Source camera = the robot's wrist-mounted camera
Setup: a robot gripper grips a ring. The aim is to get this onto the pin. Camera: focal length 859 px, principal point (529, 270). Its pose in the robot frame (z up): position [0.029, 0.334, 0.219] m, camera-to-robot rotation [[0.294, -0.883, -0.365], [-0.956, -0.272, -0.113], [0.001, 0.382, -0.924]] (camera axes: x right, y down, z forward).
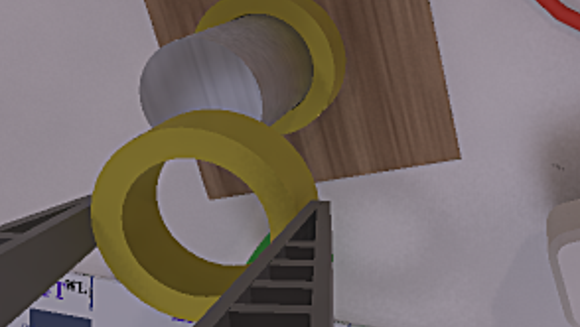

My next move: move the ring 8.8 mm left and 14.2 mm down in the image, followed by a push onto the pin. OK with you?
No. That move goes the wrong way. Move the ring 8.8 mm left and 14.2 mm up in the image. Then slide it straight on.
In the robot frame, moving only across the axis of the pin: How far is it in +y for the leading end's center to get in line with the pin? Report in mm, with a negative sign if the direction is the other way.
12.5
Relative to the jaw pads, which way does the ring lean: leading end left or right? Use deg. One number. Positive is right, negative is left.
0
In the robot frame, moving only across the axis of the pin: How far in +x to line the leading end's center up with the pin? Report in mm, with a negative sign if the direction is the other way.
11.0
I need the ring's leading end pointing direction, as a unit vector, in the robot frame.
[0.00, 0.00, -1.00]
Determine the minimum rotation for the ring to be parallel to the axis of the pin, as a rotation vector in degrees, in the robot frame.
[0, 0, 0]
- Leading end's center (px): (224, 203)
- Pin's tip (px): (201, 100)
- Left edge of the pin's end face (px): (140, 100)
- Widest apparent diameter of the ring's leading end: 199 px
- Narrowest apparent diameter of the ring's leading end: 171 px
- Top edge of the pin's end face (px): (191, 38)
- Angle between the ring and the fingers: 0°
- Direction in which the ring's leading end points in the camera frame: [0.00, -0.38, 0.92]
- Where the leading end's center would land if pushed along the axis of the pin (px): (256, 173)
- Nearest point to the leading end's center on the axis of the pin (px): (161, 122)
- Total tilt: 0°
